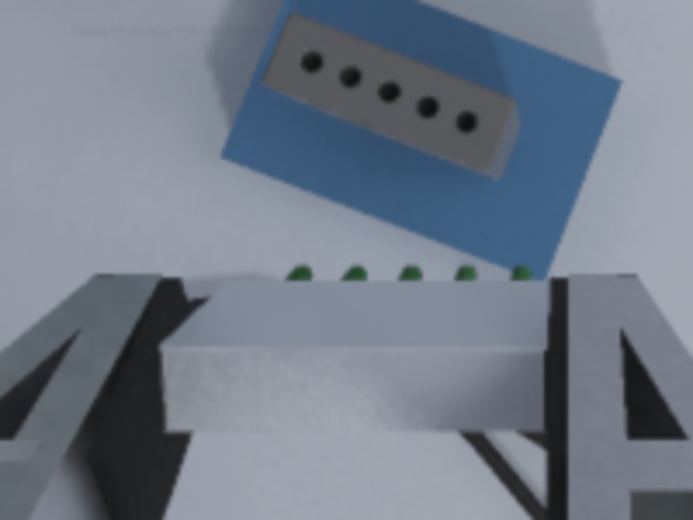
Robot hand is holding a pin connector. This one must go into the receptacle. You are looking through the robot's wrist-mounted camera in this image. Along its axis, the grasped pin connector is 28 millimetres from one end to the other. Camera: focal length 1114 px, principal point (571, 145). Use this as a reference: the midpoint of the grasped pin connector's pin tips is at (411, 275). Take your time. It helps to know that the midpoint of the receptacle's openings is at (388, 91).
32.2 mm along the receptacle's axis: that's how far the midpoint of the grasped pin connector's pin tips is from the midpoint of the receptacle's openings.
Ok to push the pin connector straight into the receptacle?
No. Tilt the pin connector's tail end 13 degrees toward the top of the picture, pivoting on its leading end. Roll it 21 degrees clockwise, as seen from its tail end. Move the pin connector 6.6 mm to the left and 20.5 mm toward the top of the picture. Then guide it straight in.
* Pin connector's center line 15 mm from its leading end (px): (385, 328)
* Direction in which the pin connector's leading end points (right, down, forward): [0.00, -0.17, 0.99]
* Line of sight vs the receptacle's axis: 10 degrees
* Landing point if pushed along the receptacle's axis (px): (441, 259)
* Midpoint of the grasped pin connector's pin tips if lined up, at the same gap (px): (342, 55)
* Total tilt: 13 degrees
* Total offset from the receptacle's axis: 21.5 mm
